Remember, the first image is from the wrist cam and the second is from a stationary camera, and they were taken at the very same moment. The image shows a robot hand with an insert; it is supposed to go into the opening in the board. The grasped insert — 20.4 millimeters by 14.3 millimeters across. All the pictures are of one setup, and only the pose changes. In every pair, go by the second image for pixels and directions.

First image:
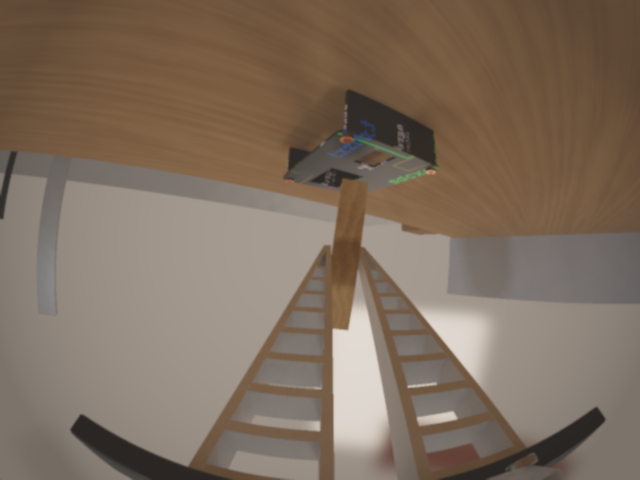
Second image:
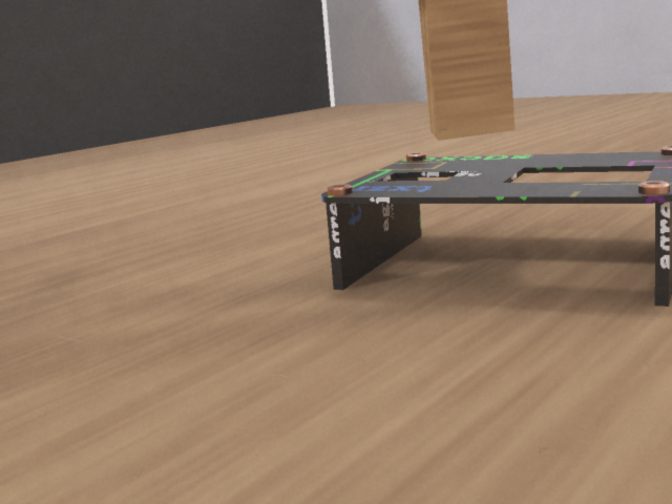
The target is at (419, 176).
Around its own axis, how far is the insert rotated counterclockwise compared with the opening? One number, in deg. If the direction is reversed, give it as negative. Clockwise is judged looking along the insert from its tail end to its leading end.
27
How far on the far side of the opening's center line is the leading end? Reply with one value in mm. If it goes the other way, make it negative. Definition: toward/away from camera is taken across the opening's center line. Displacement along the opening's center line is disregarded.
-7.7
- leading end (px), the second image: (471, 130)
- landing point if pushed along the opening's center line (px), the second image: (473, 177)
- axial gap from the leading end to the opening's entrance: 12.7 mm

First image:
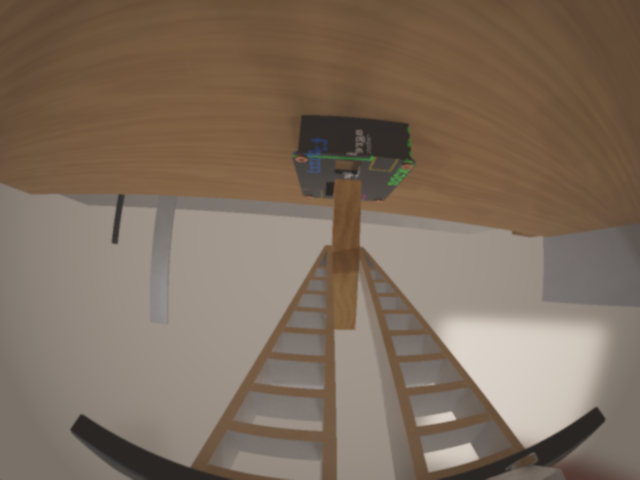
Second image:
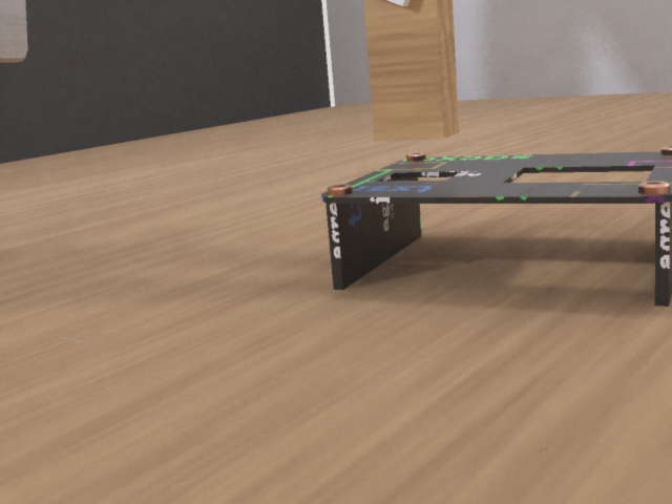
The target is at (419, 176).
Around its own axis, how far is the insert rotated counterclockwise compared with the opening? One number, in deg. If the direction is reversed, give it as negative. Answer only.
0
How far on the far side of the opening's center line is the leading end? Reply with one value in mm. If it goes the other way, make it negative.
0.0
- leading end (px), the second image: (416, 136)
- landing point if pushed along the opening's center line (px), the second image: (419, 176)
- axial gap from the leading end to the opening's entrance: 11.3 mm

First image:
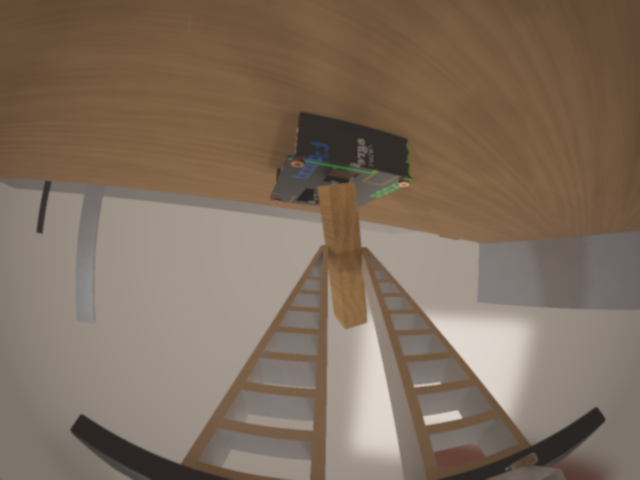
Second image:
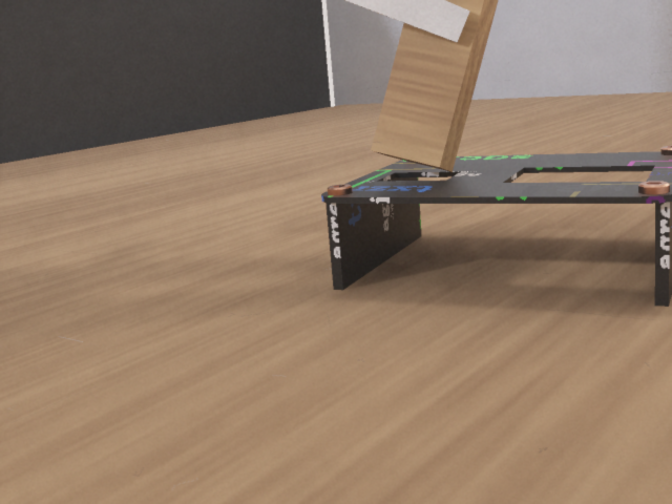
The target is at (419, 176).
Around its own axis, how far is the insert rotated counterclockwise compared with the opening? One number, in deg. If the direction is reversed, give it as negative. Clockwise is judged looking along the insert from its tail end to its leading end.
2
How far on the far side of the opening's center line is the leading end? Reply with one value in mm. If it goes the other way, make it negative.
-2.5
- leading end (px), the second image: (412, 161)
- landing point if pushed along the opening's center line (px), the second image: (413, 178)
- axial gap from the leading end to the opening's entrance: 4.8 mm

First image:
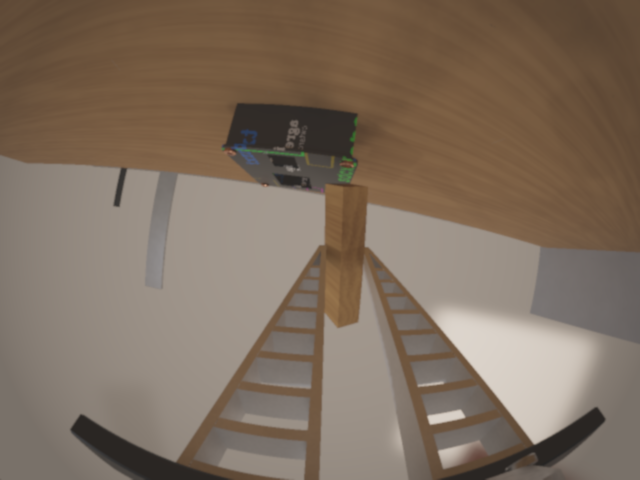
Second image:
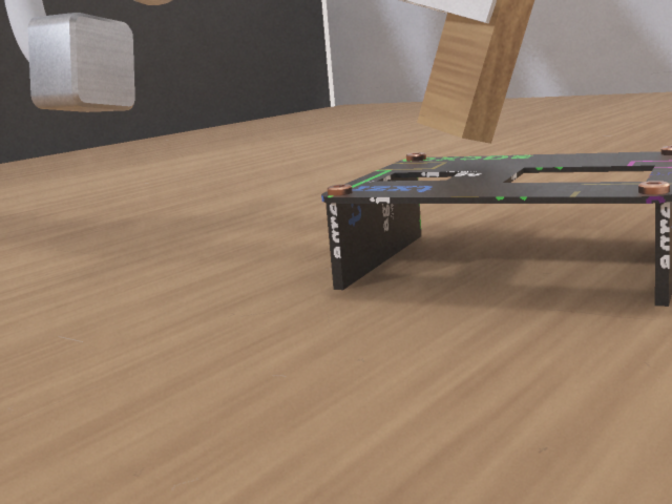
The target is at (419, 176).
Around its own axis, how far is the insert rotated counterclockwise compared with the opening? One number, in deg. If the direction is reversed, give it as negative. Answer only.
-26
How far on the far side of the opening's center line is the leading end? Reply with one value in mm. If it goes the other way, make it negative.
33.1
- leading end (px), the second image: (453, 132)
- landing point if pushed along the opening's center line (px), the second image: (454, 158)
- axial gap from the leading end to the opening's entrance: 8.2 mm
